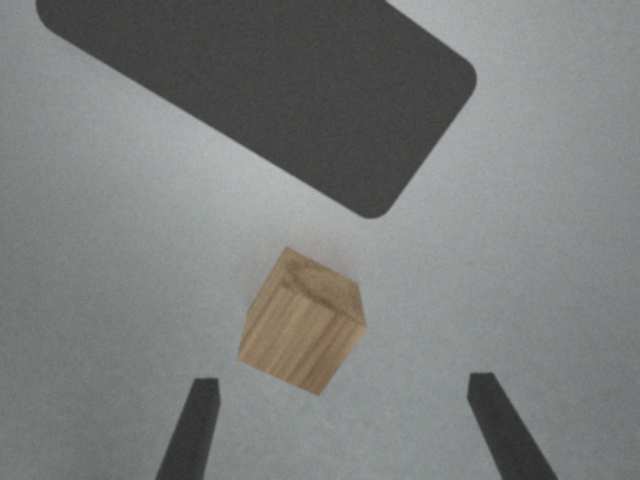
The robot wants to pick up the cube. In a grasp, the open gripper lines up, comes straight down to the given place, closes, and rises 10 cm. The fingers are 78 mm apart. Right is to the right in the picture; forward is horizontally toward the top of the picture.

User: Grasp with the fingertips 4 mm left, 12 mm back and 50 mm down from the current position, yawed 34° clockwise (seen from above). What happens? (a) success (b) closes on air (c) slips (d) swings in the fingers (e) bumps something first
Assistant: a
